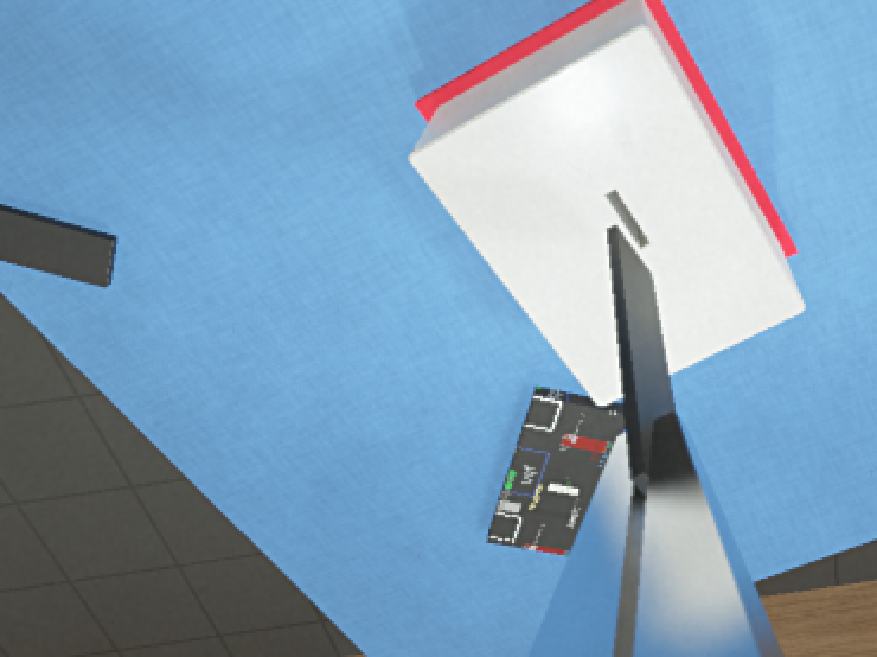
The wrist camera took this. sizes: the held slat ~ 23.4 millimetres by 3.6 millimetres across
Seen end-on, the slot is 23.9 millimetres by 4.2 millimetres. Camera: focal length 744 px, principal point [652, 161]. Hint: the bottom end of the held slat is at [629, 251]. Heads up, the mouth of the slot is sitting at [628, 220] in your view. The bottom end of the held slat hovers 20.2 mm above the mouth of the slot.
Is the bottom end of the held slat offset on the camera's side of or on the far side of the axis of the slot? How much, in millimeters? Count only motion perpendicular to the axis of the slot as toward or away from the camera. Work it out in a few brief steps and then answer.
Tip at [629, 251], slot at [628, 220]
Gap along the axis ≈ 20.2 mm
Pushed straight in, it lands at [628, 220]
Its miss has a component of 0.2 px towards the camera
Scale that way ≈ 2.63 px/mm
Offset = 0.2 / 2.63 = 0.1 mm
So: camera's side, 0.1 mm

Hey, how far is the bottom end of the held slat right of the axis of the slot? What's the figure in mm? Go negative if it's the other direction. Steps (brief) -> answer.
Tip at [629, 251], slot at [628, 220]
Gap along the axis ≈ 20.2 mm
Pushed straight in, it lands at [628, 220]
Its miss has a component of 0.1 px right
Scale that way ≈ 3.0 px/mm
Offset = 0.1 / 3.0 = 0.0 mm
So: 0.0

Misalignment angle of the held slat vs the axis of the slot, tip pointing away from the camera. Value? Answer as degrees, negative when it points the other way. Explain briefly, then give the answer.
Tip at [629, 251]
50 mm back along its center line: [646, 375]
If it were straight, that would be at [635, 356]
The difference has a component of 20.1 px away from the camera
At about 3.19 px/mm, that's 20.1 / 3.19 = 6.3 mm
Its tail end leans asin(6.3 / 50) = 7° that way, so its tip points towards the camera
So: -7

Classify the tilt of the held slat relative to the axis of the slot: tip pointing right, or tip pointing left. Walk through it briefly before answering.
Tip at [629, 251]
50 mm back along its center line: [646, 375]
If it were straight, that would be at [635, 356]
The difference has a component of 10.0 px right
At about 4.0 px/mm, that's 10.0 / 4.0 = 2.5 mm
Its tail end leans asin(2.5 / 50) = 3° that way, so its tip points left
So: left

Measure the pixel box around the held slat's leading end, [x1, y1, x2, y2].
[605, 223, 652, 278]

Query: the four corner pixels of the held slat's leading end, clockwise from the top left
[605, 228], [616, 223], [652, 273], [642, 278]

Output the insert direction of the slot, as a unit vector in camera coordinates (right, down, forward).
[-0.06, -0.41, 0.91]
